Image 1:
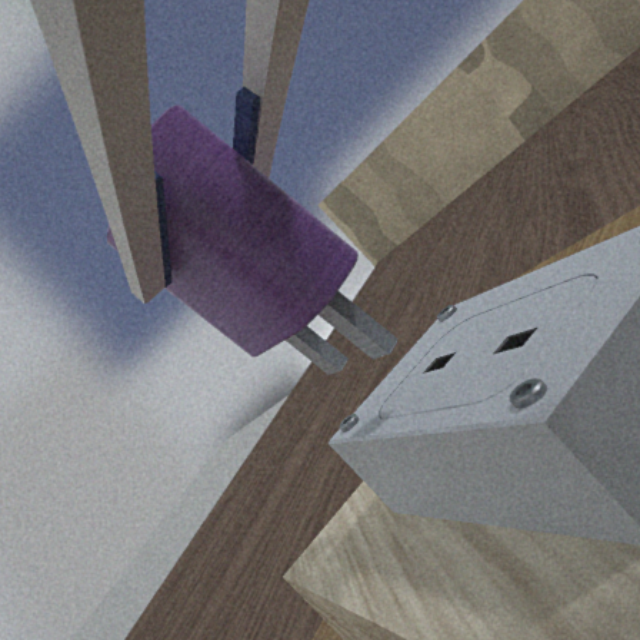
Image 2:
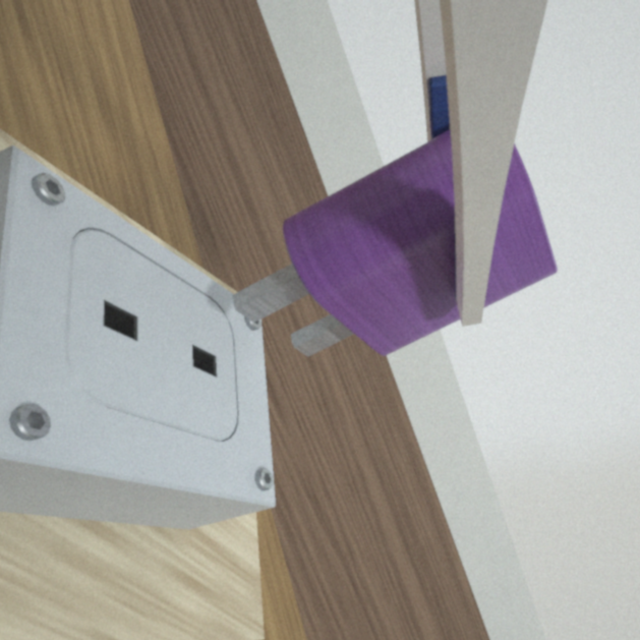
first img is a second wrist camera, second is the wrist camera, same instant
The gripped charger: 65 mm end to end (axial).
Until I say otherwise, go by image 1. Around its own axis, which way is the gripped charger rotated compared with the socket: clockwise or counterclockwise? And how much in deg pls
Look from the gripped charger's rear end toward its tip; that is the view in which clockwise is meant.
0 degrees
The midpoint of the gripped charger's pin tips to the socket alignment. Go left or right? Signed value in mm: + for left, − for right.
-18.0
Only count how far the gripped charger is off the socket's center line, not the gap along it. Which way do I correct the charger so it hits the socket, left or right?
right
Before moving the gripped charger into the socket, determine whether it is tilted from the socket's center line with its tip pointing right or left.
Right
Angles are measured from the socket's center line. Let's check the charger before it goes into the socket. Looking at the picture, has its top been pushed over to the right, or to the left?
Left
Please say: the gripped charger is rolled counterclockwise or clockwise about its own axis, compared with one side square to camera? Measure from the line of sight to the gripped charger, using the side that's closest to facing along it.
Counterclockwise
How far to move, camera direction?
13.0 mm toward the camera.
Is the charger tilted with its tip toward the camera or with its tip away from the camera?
It's tilted 5° with its tip away from the camera.
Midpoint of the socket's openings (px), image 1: (473,353)
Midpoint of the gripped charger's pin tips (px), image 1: (361,359)
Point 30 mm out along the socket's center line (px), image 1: (372,244)
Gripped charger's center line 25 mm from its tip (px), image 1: (277,292)
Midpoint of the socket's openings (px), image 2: (166,342)
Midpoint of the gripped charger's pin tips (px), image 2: (272,329)
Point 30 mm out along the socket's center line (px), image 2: (299,296)
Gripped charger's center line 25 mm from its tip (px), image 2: (366,281)
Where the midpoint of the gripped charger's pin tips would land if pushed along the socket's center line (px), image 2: (231,343)
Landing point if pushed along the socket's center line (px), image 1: (392,394)
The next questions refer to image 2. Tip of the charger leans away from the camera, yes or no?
No
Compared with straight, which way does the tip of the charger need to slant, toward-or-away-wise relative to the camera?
Away from the camera
